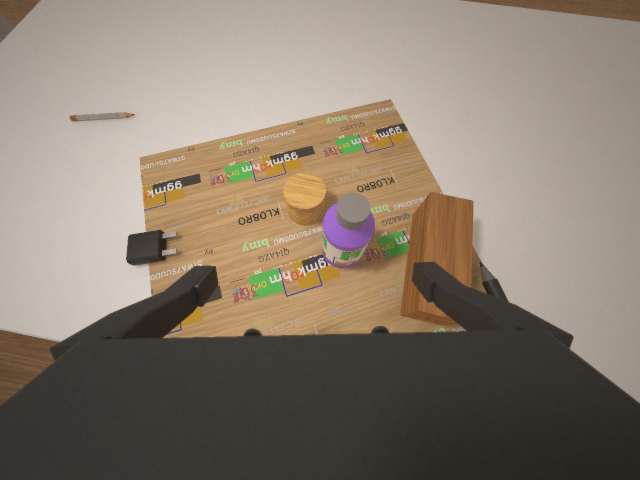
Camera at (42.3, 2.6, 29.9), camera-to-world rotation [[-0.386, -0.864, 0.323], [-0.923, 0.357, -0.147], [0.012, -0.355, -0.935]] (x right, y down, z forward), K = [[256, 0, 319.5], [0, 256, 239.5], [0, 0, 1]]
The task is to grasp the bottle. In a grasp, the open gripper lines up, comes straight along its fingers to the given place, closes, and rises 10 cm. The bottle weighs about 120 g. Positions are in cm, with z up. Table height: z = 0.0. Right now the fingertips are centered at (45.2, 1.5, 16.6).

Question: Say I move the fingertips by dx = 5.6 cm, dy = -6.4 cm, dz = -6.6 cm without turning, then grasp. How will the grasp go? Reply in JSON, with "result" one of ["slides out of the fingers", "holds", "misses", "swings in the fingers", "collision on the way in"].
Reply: {"result": "holds"}

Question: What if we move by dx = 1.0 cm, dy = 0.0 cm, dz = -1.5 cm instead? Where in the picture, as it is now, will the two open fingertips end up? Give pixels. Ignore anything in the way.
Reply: (222, 265) and (395, 262)
